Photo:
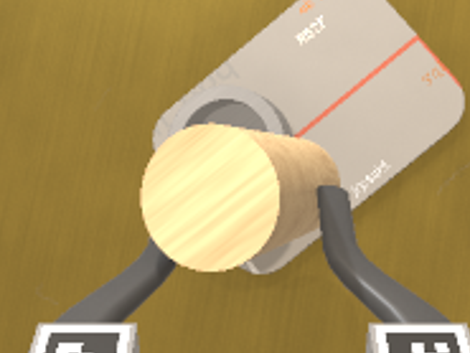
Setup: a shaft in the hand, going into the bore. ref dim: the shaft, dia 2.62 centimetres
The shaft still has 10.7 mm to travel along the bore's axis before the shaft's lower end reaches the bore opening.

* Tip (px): (293, 186)
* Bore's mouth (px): (224, 145)
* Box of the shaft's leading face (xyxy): [247, 138, 340, 234]
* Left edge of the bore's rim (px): (180, 145)
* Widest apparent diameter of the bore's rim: 93 px
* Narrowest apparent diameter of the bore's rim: 89 px
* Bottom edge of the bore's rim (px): (224, 192)
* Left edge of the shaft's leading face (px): (247, 185)
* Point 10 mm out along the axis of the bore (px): (215, 143)
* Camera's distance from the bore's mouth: 22.2 cm
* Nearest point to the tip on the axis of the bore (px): (215, 143)
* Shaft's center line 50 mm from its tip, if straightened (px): (256, 188)
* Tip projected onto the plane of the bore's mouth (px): (298, 185)
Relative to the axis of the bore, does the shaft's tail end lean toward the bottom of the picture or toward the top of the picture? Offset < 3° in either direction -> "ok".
ok
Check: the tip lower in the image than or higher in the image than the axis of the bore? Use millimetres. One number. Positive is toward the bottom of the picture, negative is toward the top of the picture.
11.8
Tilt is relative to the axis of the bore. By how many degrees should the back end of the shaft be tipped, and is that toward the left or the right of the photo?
3°, toward the right.
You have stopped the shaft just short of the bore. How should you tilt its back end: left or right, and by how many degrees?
Right, 3°
